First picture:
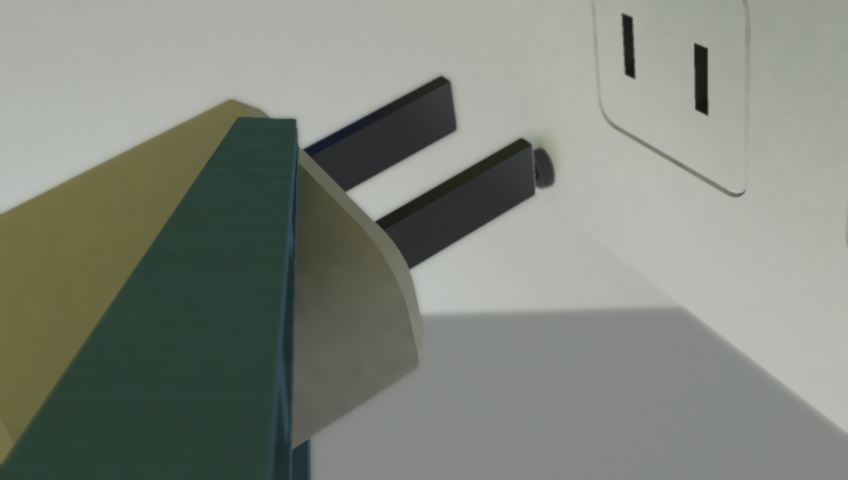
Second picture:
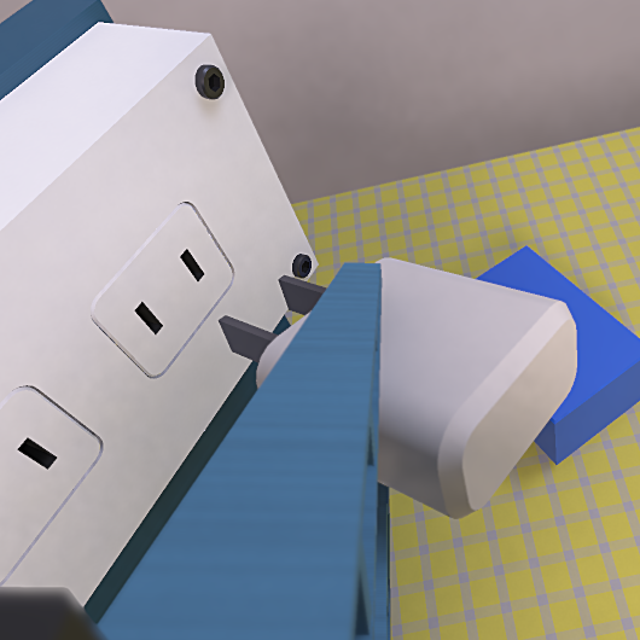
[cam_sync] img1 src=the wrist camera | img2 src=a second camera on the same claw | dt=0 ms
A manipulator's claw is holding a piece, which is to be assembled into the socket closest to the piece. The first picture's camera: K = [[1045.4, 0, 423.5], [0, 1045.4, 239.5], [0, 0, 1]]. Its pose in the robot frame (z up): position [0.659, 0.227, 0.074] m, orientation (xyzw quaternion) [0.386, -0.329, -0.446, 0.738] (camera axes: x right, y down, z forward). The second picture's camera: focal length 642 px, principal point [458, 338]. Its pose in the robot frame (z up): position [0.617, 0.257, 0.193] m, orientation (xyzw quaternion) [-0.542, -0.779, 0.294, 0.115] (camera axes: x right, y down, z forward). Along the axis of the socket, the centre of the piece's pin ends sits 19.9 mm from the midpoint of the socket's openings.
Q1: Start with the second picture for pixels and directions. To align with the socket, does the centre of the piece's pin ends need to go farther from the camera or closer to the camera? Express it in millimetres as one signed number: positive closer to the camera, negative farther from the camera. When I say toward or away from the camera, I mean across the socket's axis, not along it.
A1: -2

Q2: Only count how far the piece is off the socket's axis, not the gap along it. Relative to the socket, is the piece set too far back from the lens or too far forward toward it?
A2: Too far forward toward the lens, 2 mm.

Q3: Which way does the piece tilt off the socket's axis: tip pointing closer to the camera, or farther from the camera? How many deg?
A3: 11° farther

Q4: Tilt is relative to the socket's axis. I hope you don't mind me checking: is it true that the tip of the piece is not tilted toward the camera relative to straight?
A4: Yes

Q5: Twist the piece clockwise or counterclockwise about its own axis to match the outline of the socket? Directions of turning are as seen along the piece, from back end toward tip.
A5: counterclockwise

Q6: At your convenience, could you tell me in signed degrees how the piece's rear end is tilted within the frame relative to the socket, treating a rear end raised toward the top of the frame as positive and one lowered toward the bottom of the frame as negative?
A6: -3°

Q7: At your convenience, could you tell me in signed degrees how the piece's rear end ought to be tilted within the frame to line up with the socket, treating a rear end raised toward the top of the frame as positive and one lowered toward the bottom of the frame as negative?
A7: +3°
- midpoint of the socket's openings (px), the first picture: [663, 62]
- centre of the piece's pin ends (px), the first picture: [490, 131]
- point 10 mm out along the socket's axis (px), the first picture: [577, 88]
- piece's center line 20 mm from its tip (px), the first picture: [314, 231]
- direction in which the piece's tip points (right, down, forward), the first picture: [0.82, -0.48, 0.32]
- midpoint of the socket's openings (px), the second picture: [171, 291]
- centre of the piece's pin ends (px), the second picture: [257, 311]
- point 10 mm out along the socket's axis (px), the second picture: [215, 303]
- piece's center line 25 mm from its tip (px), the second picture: [369, 352]
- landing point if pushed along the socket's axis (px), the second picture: [166, 286]
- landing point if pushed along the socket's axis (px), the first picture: [664, 78]
